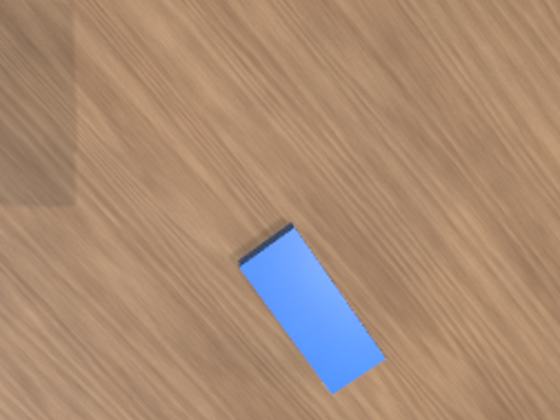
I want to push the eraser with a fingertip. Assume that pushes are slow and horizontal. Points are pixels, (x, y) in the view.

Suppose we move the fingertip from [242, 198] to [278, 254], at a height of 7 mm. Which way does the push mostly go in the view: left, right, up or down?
down

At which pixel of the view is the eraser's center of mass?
[312, 309]

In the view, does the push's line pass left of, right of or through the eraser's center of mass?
Through it

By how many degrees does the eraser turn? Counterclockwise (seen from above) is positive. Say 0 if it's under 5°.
0
